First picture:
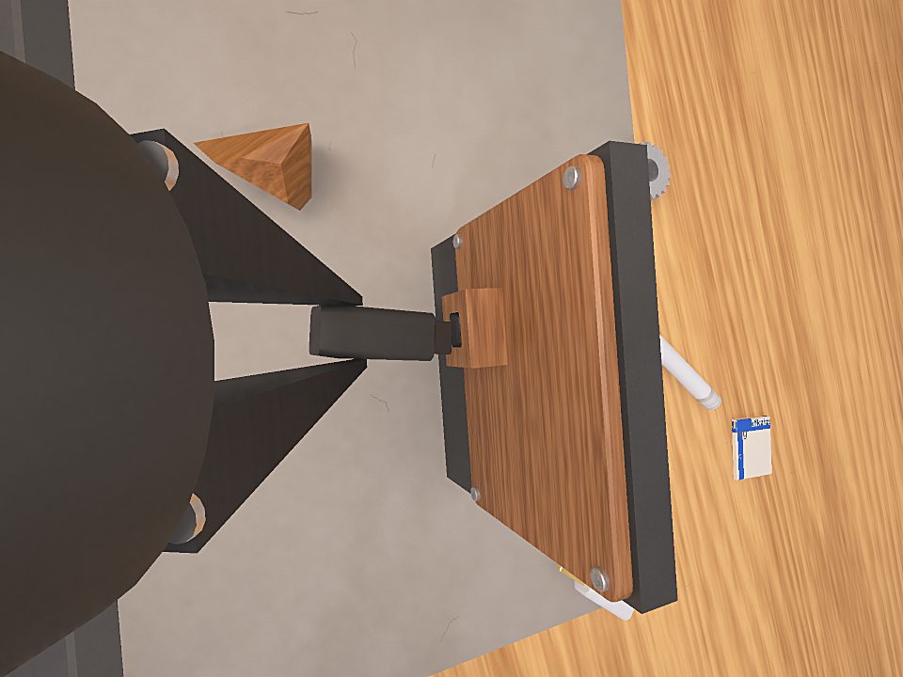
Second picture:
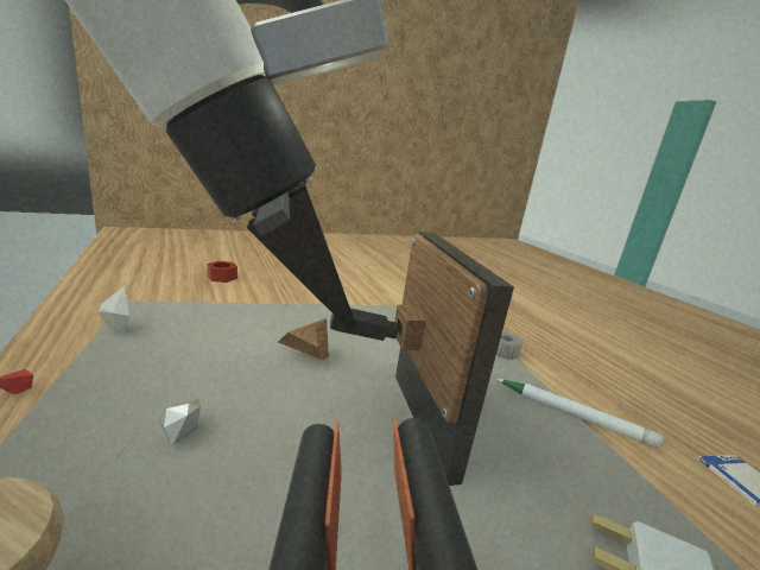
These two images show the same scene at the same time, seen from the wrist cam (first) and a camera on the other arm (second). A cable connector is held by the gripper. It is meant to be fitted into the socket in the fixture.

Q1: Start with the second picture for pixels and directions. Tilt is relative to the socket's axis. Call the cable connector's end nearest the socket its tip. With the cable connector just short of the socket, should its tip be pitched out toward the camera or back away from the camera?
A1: Back away from the camera

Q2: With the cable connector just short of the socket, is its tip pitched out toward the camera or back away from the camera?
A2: Out toward the camera

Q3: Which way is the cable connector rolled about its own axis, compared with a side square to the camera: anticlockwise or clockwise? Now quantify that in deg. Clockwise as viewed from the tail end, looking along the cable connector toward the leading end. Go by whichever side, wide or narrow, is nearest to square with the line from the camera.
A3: Can't tell exactly from this view: probably between 44° clockwise and 9° clockwise. A closer look or another angle would help.

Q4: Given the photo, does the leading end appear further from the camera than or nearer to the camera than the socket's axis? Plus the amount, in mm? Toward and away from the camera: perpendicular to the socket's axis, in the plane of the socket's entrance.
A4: Nearer, 1.6 mm

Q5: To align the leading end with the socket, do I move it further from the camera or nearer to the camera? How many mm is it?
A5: Further, 1.6 mm

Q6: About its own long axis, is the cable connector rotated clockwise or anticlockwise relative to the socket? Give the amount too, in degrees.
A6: Clockwise, 1°
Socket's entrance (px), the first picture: (455, 330)
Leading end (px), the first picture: (446, 338)
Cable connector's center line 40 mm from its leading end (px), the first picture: (329, 331)
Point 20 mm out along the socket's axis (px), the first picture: (398, 333)
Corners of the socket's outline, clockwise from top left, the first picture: (449, 313), (459, 311), (461, 347), (451, 347)
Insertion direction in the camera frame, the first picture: [0.93, -0.07, 0.37]
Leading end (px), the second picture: (396, 330)
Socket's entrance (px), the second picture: (399, 326)
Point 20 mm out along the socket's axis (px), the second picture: (371, 326)
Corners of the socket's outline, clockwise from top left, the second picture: (398, 317), (402, 325), (400, 336), (396, 328)
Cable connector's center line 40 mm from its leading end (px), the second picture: (338, 318)
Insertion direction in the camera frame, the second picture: [0.97, 0.04, 0.25]
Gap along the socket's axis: 2.8 mm
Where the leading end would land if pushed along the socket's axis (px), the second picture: (400, 330)
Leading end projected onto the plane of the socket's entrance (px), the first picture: (454, 337)

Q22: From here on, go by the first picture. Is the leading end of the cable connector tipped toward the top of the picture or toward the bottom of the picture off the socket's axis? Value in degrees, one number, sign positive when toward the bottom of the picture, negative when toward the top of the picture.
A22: 7
